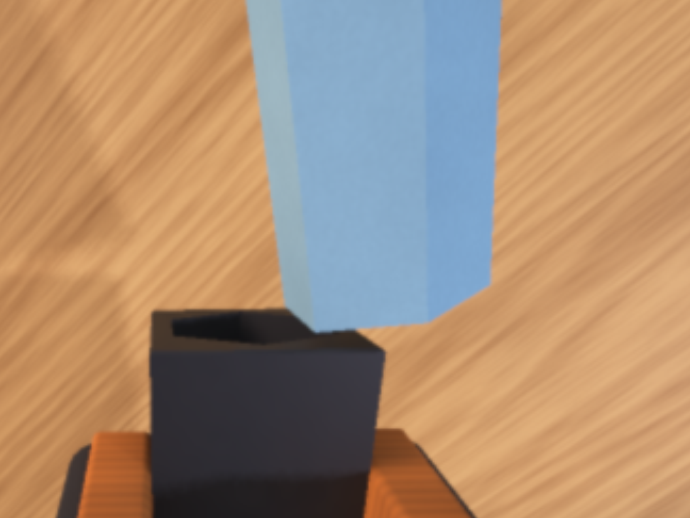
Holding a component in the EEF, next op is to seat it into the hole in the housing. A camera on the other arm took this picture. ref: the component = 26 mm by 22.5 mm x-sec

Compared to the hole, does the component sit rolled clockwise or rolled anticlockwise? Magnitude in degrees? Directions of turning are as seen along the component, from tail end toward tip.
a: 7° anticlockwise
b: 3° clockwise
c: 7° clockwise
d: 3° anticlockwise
a
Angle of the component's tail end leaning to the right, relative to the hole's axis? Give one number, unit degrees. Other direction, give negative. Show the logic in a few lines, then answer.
Tip at (380, 295)
20 mm back along its center line: (372, 127)
If it were straight, that would be at (402, 123)
The difference has a component of 31.6 px to the left
At about 8.82 px/mm, that's 31.6 / 8.82 = 3.6 mm
Its tail end leans asin(3.6 / 20) = 10° that way, so its tip points to the right
Final answer: -10
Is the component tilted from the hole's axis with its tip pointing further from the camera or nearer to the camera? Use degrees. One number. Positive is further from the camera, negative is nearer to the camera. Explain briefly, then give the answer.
If it were straight, the component would be seen about 82° from end-on
It's seen about 72° from end-on
Its tail end leans 82 - 72 = 10° nearer to the camera, so its tip points further from the camera
Final answer: 10
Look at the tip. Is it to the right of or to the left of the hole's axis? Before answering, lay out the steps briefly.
Tip at (380, 295), hole at (250, 326)
Gap along the axis ≈ 4.8 mm
Pushed straight in, it lands at (376, 332)
Its miss has a component of 125.8 px to the right
Scale that way ≈ 7.29 px/mm
Offset = 125.8 / 7.29 = 17.3 mm
Final answer: Right
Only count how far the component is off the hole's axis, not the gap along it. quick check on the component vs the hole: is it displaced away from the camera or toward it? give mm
toward the camera, 2.3 mm
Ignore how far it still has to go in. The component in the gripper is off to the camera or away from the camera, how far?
To the camera, 2.3 mm.
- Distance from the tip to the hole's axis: 17.4 mm
